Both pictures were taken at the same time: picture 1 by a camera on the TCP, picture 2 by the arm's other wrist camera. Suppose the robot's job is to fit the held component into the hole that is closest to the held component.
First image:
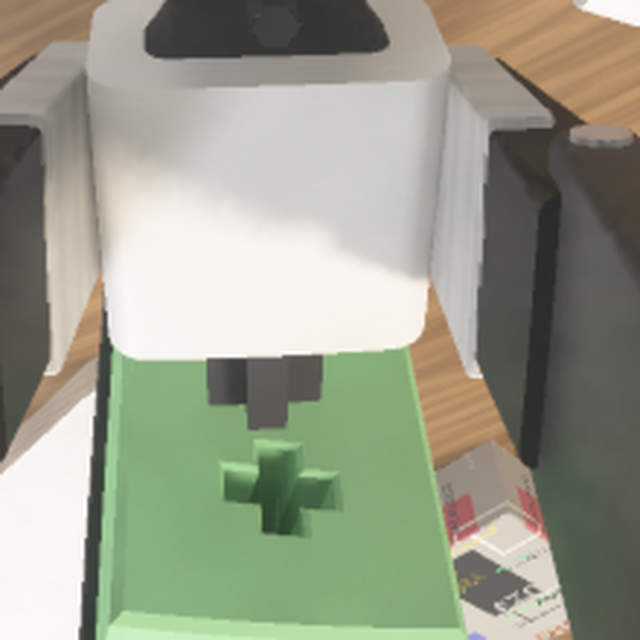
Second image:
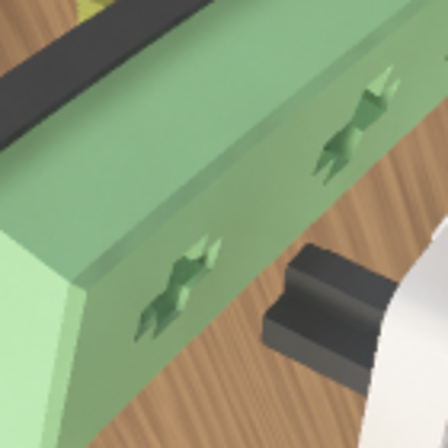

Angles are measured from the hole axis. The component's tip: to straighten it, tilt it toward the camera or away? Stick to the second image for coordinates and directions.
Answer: Toward, by 8°.
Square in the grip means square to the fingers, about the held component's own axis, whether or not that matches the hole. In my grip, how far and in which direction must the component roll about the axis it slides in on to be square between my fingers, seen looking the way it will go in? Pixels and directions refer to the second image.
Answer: 4° clockwise
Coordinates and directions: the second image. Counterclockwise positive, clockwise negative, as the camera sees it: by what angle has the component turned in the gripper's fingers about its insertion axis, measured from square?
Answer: 4°
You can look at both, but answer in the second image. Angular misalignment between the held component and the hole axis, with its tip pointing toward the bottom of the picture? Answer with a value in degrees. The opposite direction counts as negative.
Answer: +9
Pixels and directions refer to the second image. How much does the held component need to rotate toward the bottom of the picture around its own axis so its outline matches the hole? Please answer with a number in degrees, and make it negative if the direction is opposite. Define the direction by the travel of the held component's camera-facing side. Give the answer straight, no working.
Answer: -1
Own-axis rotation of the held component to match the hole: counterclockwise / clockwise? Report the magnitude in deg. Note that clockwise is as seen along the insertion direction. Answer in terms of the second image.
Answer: 1° clockwise
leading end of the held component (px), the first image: [263, 391]
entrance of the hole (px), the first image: [281, 487]
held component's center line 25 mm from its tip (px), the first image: [264, 232]
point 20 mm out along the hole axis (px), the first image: [319, 383]
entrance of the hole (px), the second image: [178, 289]
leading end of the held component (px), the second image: [291, 294]
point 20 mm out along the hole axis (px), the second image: [312, 388]
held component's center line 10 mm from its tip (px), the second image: [365, 330]
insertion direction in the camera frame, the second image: [-0.81, -0.59, 0.05]
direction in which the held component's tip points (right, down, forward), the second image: [-0.88, -0.45, 0.18]
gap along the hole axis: 11 mm
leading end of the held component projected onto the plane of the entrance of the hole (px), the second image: [215, 238]
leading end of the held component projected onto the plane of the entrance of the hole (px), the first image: [244, 448]
